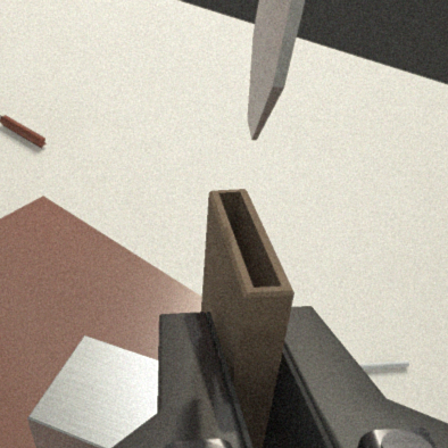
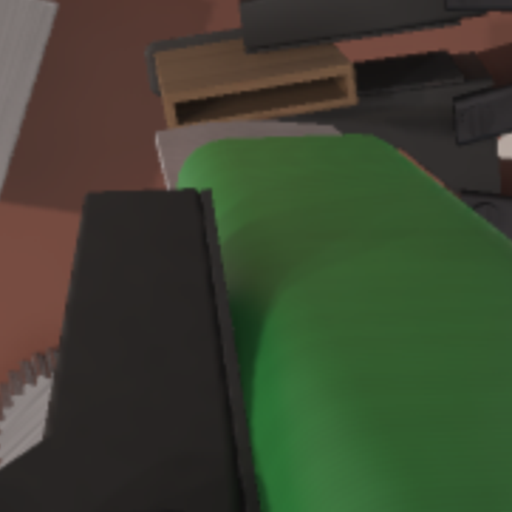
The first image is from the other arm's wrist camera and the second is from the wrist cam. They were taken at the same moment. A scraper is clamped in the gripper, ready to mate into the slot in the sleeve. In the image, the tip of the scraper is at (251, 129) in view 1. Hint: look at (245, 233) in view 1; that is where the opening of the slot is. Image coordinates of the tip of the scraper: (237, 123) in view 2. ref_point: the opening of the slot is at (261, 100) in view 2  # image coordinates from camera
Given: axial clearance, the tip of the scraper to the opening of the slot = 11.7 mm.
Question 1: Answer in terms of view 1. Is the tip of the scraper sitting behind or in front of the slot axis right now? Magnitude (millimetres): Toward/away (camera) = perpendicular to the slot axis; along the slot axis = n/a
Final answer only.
Behind, 4 mm
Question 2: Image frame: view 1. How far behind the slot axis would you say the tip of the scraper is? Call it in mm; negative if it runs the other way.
4
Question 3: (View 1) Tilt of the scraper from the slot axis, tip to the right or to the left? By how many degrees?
Left, 5°
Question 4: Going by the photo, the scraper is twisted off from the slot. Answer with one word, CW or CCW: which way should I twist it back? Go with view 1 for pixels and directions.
CCW
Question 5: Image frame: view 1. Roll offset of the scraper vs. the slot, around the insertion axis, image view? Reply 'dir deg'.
cw 7
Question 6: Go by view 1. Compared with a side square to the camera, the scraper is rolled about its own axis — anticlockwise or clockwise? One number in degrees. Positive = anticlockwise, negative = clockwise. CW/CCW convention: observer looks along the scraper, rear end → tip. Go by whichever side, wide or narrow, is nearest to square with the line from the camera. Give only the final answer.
9
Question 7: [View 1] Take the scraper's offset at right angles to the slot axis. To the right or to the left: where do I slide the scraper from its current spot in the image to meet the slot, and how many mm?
To the right, 1 mm
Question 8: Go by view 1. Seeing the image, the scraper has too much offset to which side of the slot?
The left
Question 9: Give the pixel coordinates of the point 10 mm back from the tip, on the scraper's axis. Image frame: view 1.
(270, 37)
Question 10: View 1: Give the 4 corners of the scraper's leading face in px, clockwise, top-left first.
(247, 119), (251, 119), (256, 140), (251, 140)
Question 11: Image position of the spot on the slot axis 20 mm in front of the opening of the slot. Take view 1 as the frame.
(266, 65)
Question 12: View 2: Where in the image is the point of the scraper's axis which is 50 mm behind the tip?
(291, 205)
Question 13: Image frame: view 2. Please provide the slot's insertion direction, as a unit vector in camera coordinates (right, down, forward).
[-0.04, -0.33, 0.94]
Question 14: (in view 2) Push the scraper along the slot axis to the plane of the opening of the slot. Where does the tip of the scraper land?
(229, 102)
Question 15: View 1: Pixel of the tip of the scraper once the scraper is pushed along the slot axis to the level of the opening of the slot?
(241, 216)
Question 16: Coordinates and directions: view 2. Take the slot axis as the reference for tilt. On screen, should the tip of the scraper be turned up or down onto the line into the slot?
up
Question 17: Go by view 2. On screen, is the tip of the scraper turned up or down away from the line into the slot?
down
